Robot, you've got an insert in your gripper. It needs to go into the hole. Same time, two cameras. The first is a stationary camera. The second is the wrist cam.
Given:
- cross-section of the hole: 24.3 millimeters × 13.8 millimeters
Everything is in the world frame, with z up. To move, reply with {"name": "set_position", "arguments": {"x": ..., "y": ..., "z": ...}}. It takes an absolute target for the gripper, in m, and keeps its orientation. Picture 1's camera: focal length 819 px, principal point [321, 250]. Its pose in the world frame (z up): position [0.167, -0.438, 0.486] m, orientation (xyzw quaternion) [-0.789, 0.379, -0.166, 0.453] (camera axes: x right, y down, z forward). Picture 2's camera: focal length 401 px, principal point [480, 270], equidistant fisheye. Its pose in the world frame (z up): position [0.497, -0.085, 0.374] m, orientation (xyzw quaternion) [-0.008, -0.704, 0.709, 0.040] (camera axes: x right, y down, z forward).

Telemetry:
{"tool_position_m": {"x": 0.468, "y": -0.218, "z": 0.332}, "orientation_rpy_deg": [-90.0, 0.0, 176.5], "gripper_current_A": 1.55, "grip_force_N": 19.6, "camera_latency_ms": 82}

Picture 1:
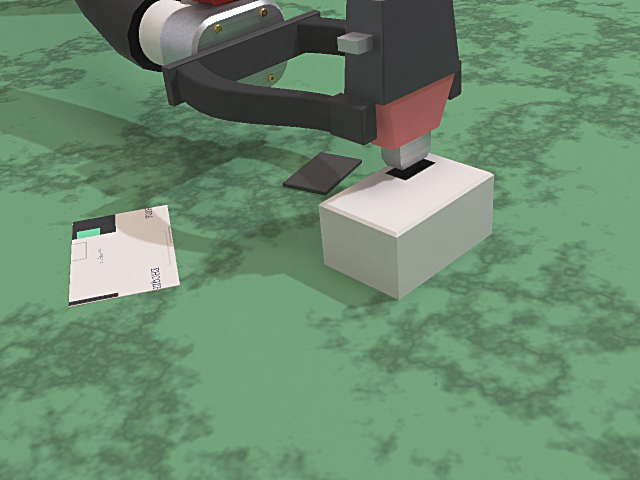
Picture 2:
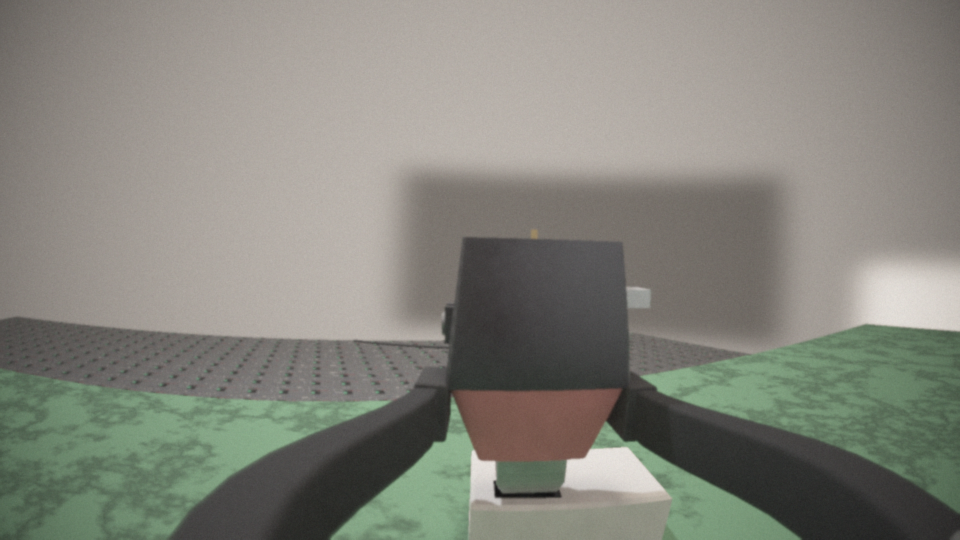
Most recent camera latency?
82 ms
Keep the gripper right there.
{"name": "set_position", "arguments": {"x": 0.468, "y": -0.218, "z": 0.332}}
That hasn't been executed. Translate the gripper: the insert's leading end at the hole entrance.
{"name": "set_position", "arguments": {"x": 0.468, "y": -0.220, "z": 0.329}}
